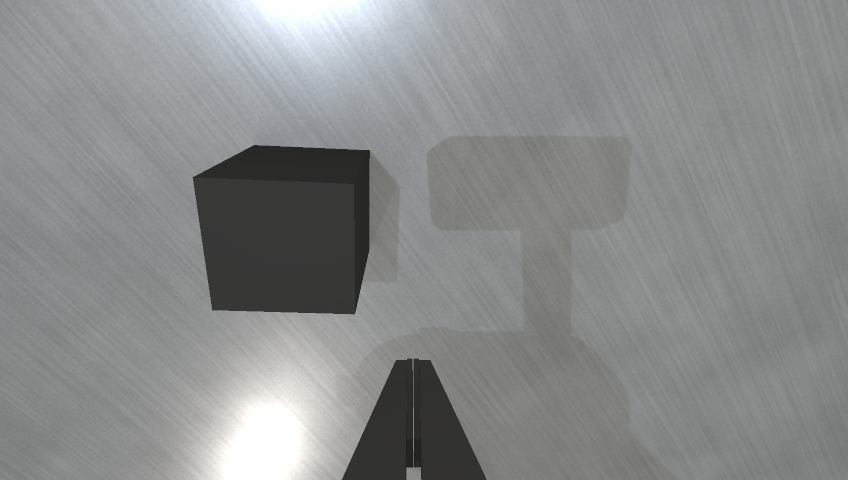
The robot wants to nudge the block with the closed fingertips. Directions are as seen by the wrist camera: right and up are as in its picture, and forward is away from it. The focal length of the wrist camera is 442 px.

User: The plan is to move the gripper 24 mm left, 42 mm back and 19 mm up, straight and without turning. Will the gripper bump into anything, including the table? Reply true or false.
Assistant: false

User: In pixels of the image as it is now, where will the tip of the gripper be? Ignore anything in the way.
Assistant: (276, 333)

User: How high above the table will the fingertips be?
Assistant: 61 mm

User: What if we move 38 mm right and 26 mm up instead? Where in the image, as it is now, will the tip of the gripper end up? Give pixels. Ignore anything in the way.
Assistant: (549, 278)

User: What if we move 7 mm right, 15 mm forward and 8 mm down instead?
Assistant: (435, 382)

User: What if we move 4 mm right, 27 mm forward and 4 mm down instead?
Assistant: (426, 358)

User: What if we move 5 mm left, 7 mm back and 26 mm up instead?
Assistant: (395, 279)
